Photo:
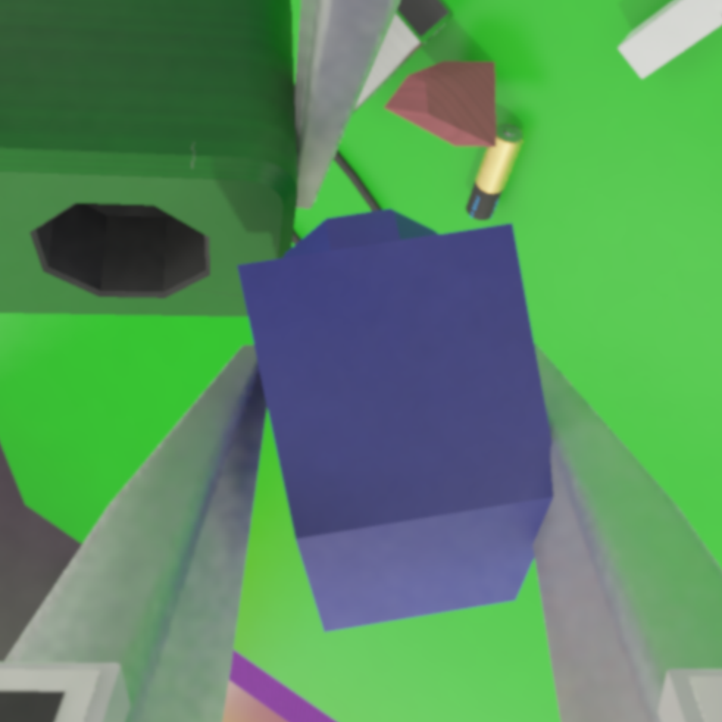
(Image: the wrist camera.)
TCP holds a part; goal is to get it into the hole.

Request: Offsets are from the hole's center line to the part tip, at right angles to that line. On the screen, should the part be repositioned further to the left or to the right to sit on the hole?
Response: It should be repositioned further to the left.

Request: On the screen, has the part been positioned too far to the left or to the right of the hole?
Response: It has been positioned too far to the right.

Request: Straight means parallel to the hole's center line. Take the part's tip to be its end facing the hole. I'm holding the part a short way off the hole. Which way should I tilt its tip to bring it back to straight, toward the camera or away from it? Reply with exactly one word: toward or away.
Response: toward

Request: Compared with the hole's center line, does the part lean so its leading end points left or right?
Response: left

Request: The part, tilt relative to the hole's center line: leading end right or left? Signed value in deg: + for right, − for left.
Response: -5

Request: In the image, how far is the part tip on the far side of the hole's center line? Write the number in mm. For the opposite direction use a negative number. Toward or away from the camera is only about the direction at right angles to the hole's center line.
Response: -5

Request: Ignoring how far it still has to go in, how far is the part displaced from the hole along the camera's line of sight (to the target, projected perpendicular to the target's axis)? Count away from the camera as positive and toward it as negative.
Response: -5 mm

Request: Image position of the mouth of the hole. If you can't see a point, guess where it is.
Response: (124, 254)

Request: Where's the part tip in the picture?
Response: (361, 260)

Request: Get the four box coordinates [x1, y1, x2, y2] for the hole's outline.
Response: [37, 206, 205, 295]

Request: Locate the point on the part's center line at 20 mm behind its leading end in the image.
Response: (388, 394)

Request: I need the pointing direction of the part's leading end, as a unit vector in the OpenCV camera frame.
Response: [-0.15, -0.86, 0.49]

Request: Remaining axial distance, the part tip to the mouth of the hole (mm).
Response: 3 mm

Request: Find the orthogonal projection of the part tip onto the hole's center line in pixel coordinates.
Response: (122, 276)

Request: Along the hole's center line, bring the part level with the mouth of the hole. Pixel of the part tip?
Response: (359, 238)
